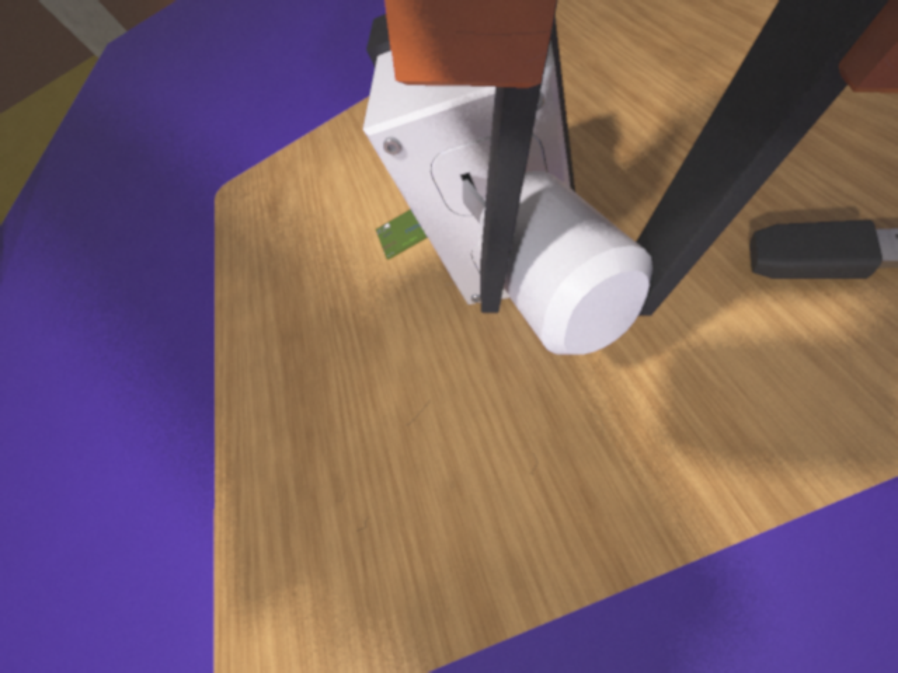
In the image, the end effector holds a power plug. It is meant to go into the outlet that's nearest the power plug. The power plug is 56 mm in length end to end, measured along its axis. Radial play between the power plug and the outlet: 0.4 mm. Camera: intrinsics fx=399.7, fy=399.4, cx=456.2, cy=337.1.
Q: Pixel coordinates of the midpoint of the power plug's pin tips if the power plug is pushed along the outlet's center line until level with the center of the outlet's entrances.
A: (485, 177)
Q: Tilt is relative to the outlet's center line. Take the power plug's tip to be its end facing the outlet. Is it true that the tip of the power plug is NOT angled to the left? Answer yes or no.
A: no
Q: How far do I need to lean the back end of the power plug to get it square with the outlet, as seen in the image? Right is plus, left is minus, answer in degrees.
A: -24°
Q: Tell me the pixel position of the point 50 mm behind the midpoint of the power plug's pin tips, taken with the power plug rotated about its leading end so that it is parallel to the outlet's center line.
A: (488, 347)
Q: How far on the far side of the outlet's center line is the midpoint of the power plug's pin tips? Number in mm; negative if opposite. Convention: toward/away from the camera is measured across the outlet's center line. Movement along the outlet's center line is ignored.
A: -0.3
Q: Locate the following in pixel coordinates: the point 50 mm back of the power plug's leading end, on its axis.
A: (588, 297)
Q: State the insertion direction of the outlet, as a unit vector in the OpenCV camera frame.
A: [0.02, -0.88, 0.47]
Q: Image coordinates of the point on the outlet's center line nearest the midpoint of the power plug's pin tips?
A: (490, 186)
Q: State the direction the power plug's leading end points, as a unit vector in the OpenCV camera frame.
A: [-0.36, -0.68, 0.64]
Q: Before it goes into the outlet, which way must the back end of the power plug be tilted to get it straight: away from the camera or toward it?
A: The back end must be tilted 13° away from the camera.
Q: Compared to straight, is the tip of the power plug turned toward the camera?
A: No
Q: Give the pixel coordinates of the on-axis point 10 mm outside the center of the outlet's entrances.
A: (490, 204)
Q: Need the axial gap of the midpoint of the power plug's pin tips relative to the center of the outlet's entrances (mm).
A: 3.4 mm
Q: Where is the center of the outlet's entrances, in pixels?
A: (490, 178)
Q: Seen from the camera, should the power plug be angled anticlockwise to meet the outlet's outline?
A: Yes
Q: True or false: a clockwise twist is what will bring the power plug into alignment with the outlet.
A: False
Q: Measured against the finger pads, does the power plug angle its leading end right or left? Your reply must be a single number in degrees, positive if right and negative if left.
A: -22
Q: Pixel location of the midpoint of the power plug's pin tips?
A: (485, 186)
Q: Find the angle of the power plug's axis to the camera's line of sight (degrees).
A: 36 deg
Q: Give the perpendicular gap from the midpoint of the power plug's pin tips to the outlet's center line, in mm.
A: 1.4 mm
